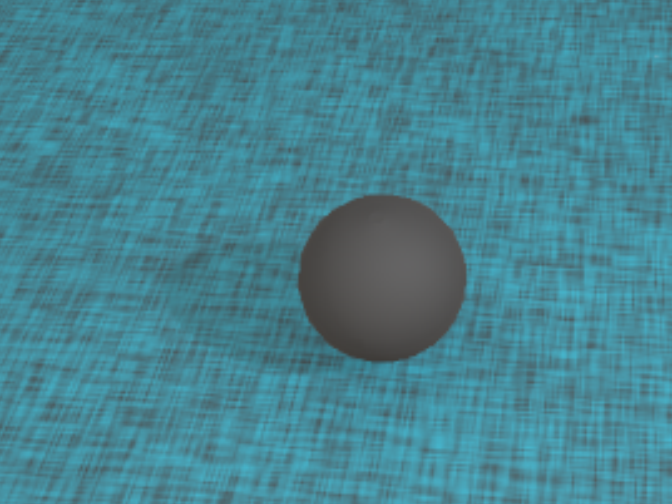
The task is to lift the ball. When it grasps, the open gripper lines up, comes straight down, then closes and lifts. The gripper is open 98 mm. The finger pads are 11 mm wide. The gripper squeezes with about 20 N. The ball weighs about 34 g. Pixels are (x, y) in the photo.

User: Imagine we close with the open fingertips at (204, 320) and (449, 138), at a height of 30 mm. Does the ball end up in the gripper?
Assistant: No
